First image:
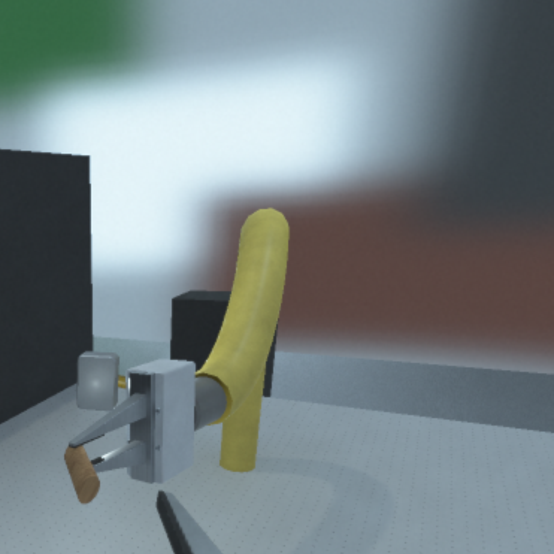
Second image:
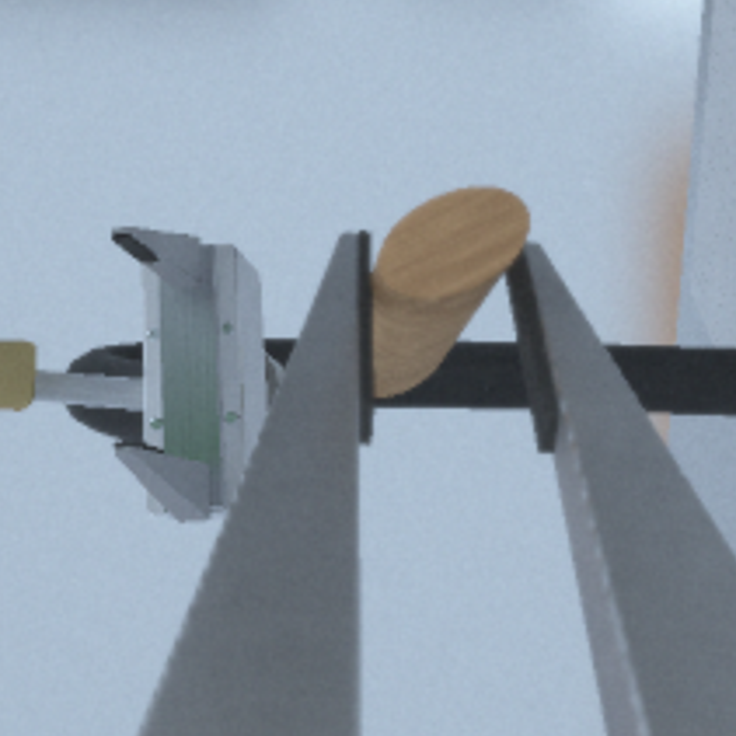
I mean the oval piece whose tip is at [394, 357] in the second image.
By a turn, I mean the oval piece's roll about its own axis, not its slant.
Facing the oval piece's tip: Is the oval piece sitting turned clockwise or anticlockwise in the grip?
clockwise

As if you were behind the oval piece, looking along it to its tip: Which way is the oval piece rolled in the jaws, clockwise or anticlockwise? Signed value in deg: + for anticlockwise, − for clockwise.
29
